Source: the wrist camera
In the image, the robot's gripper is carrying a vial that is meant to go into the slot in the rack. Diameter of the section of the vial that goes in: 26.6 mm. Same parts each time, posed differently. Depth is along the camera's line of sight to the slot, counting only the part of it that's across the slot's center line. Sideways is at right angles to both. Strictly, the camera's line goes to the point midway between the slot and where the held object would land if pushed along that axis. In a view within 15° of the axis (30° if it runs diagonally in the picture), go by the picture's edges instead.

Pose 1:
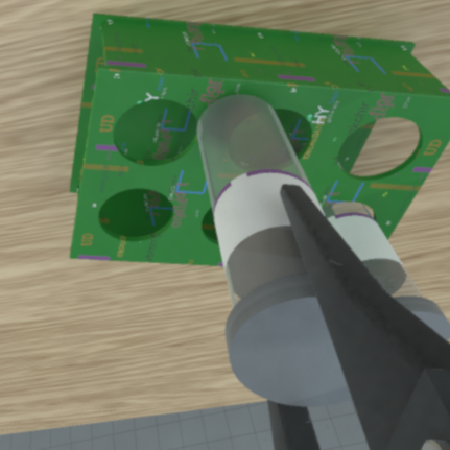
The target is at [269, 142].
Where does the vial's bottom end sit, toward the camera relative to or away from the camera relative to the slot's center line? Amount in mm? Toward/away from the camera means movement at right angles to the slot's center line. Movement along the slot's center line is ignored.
Toward, 13.8 mm

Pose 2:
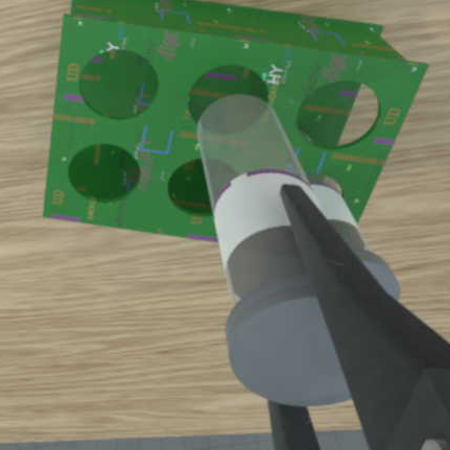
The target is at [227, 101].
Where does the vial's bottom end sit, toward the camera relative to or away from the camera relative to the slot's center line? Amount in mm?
0.0 mm

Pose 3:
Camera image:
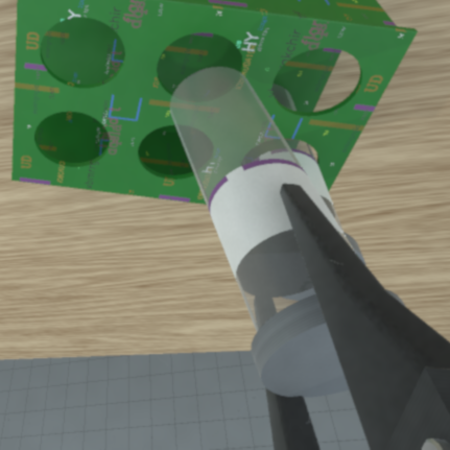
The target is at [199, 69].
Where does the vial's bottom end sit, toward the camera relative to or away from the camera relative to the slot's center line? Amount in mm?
Away, 2.8 mm

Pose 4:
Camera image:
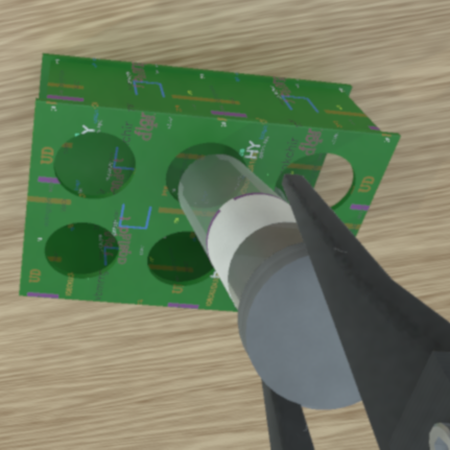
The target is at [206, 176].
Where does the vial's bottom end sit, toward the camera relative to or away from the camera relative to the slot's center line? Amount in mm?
Away, 1.7 mm

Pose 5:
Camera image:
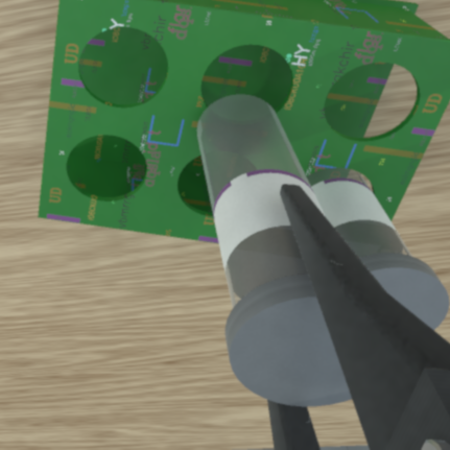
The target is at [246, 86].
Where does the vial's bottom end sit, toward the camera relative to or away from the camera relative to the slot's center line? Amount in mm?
Away, 13.3 mm
